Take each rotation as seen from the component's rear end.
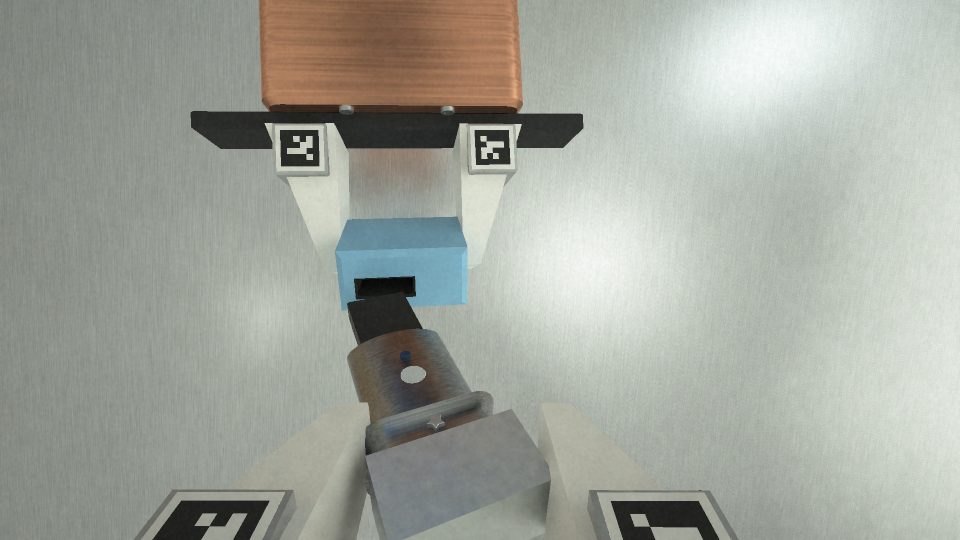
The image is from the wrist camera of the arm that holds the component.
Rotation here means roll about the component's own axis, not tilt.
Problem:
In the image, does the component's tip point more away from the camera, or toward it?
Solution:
Away
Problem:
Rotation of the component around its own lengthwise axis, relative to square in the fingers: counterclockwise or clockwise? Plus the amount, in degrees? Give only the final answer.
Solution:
Clockwise, 2 deg
